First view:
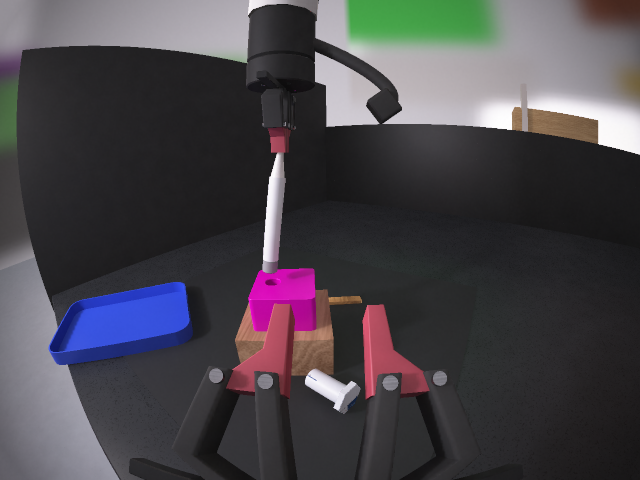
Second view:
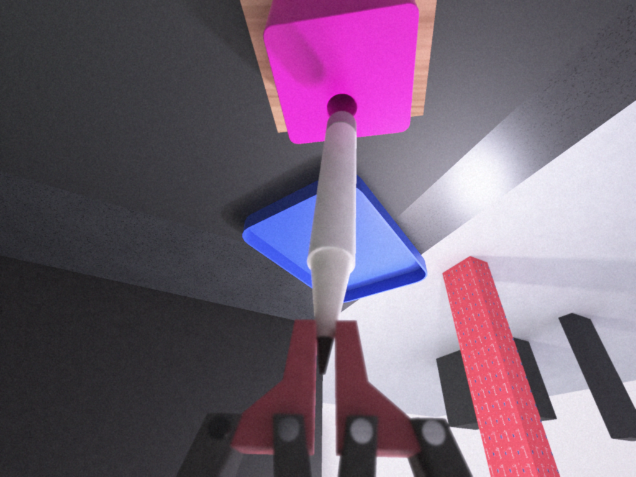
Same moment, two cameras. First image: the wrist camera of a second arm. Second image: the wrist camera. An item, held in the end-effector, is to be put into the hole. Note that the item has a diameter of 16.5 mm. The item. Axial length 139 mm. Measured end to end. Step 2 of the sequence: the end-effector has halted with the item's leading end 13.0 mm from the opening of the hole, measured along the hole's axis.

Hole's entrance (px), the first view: (272, 281)
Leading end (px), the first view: (269, 271)
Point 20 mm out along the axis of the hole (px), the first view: (271, 265)
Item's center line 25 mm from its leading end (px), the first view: (271, 249)
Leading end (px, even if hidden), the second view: (341, 125)
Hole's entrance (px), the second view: (341, 108)
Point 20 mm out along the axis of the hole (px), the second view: (342, 129)
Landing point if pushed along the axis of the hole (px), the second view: (341, 111)
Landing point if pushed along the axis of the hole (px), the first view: (270, 281)

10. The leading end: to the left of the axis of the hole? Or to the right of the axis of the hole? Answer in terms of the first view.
Left

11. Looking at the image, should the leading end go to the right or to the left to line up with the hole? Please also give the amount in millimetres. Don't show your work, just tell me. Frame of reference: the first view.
2.1 mm right

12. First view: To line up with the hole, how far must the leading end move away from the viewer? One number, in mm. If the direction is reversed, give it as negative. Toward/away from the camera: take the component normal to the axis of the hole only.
-0.7

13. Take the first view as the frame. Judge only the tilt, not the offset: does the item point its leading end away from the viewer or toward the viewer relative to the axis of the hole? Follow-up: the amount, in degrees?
1 degree toward

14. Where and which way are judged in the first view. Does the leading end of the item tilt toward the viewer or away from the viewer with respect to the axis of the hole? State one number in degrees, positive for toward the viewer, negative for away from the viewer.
1

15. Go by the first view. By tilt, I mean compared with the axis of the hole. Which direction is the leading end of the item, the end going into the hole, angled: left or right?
left
